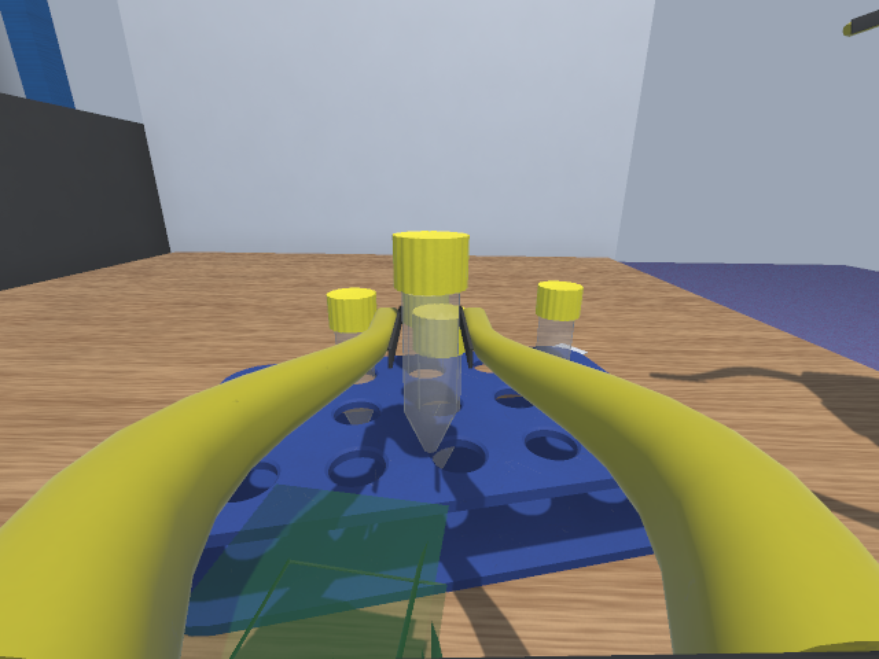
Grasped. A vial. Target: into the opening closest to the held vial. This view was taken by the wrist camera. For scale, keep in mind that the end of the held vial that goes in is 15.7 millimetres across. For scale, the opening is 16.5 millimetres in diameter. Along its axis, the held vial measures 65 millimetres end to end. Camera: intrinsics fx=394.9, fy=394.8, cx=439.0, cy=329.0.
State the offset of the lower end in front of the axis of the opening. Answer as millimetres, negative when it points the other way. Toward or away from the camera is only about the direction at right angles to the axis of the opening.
-1

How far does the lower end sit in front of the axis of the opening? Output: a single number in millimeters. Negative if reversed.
-1
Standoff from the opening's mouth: 0 mm

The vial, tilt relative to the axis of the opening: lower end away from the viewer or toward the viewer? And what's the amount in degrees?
0°
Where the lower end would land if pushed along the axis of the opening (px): (430, 449)
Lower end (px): (430, 448)
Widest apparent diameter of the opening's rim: 54 px
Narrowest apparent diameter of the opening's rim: 34 px
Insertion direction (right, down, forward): [-0.01, 0.94, 0.33]
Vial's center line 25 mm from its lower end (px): (430, 375)
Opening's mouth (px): (458, 452)
